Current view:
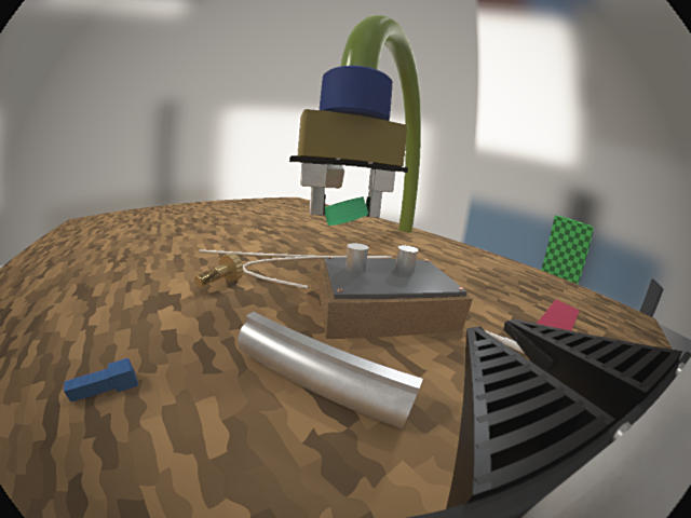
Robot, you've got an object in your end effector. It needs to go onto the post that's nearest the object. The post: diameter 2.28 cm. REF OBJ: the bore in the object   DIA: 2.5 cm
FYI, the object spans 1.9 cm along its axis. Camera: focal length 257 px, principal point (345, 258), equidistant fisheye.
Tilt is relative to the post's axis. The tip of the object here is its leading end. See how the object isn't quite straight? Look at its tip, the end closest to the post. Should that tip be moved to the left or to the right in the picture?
Left

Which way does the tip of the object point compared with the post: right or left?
Right

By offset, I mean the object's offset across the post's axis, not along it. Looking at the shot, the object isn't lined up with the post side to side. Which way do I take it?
Right

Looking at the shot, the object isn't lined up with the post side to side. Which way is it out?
Left

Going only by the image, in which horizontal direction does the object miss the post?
Leftward
